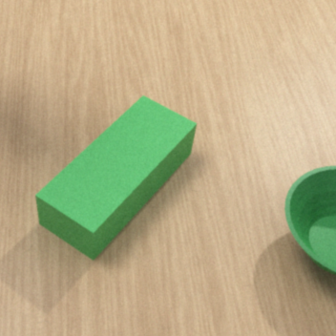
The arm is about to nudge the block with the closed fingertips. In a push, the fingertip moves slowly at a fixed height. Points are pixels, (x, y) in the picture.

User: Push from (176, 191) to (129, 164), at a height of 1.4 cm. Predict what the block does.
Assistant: It slides, and turns counterclockwise by about 25° (seen from above).
